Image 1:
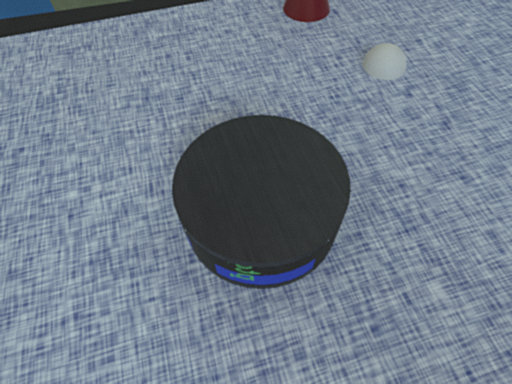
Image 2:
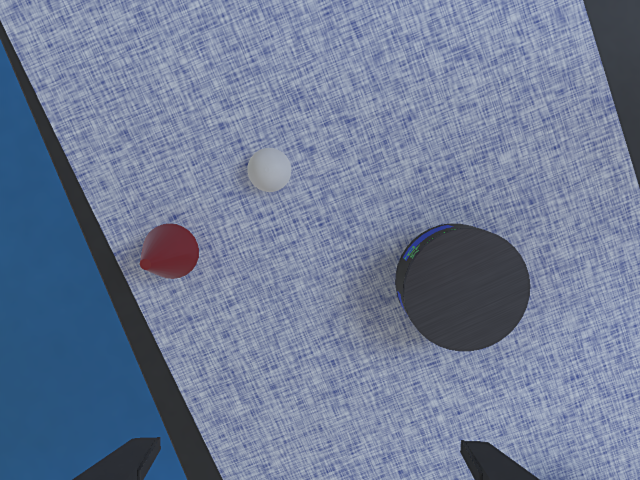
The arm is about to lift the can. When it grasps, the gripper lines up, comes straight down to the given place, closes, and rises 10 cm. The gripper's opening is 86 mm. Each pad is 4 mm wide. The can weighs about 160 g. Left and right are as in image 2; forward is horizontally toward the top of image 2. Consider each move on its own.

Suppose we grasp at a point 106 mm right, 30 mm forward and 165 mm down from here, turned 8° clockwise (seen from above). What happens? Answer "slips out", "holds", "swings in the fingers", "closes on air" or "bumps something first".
closes on air

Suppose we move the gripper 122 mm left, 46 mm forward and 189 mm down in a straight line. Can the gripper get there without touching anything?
Yes.

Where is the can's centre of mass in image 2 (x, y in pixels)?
[459, 285]
